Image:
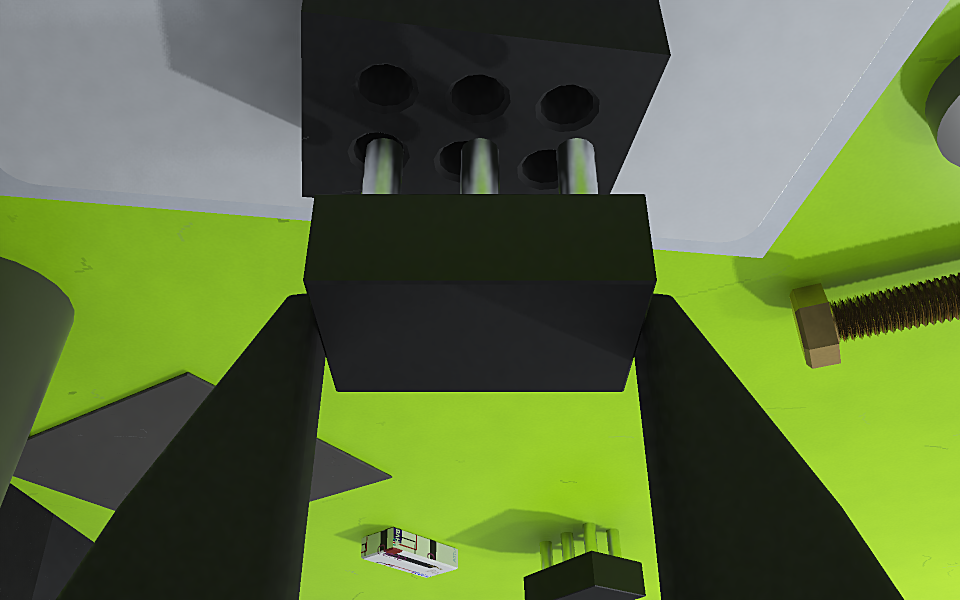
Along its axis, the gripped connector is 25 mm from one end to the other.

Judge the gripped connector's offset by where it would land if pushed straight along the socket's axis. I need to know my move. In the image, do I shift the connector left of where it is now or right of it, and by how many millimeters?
Left of it, 1 mm

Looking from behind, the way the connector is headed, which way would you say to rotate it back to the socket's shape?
Clockwise.

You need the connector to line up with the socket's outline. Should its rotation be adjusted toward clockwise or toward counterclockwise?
It should be adjusted toward clockwise.

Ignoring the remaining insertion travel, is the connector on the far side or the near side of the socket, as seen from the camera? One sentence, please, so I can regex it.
It is on the far side.

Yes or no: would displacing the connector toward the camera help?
Yes

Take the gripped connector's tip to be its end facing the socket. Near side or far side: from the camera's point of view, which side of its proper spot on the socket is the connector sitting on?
Far side

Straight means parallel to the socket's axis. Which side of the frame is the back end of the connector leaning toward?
Left

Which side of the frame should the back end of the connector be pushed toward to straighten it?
Right

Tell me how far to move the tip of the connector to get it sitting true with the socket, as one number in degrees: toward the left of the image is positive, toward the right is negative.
2°
